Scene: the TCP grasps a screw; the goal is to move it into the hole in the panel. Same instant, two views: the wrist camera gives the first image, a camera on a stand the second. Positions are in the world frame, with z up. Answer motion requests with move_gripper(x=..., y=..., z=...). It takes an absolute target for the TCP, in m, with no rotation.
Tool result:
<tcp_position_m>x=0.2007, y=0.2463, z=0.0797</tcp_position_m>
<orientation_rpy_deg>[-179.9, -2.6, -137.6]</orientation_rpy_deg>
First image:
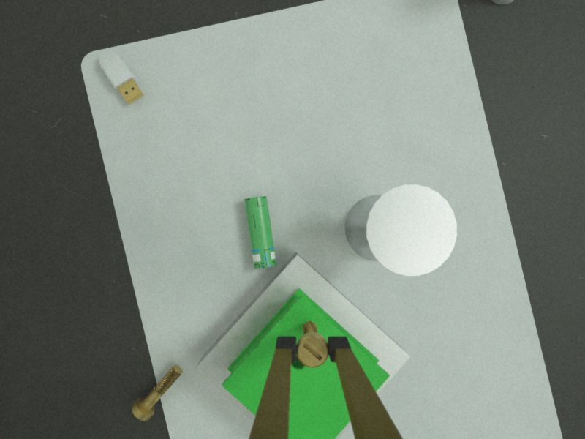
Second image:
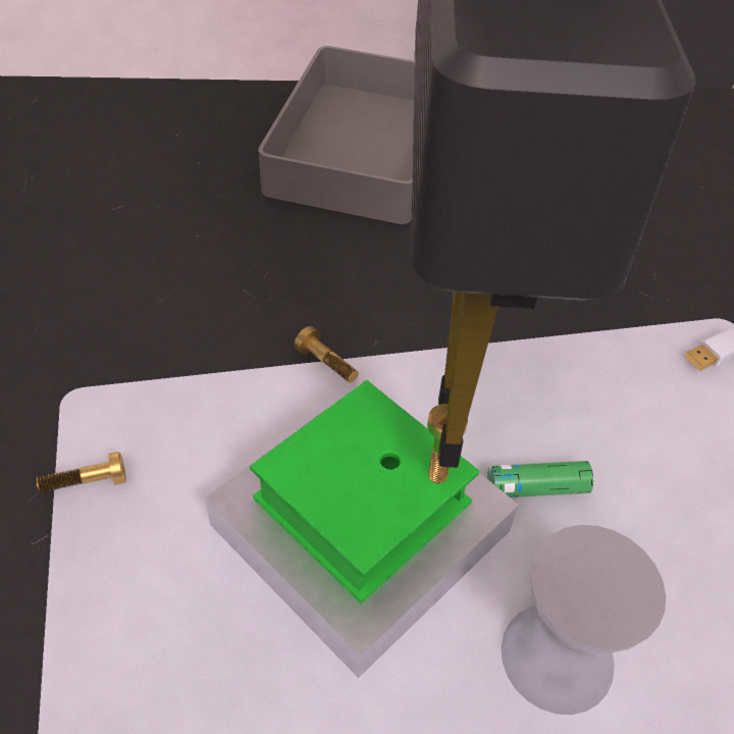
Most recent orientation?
[-179.9, -2.6, -137.6]
